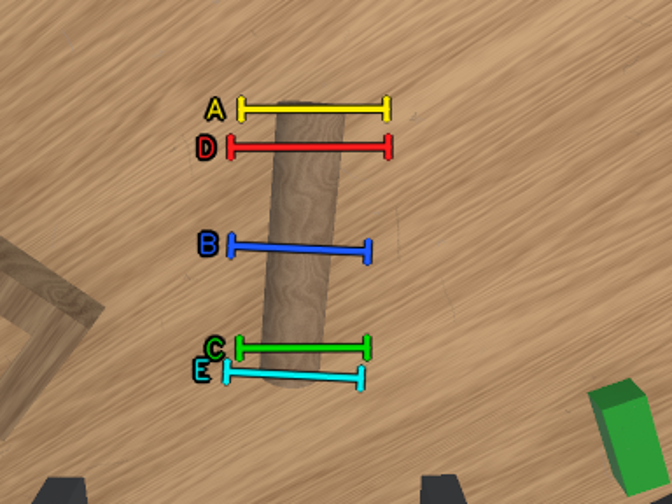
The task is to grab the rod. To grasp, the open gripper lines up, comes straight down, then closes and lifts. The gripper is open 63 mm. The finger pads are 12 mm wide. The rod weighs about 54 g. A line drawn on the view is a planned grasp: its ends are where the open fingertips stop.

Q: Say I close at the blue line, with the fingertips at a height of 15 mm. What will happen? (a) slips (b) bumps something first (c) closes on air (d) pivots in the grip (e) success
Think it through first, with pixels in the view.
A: Open fingertips: [231, 245] and [367, 251]
Way in: clear.
The fingers overlap it by 15 mm from their tips.
Width at the pads: 29 mm
Once gripped, the pads press on it about 5° from head-on.
Weight: about 54 g
Center of mass: [299, 248], 1 mm horizontally from the middle of where it's gripped
The pads can hold that.
Answer: e
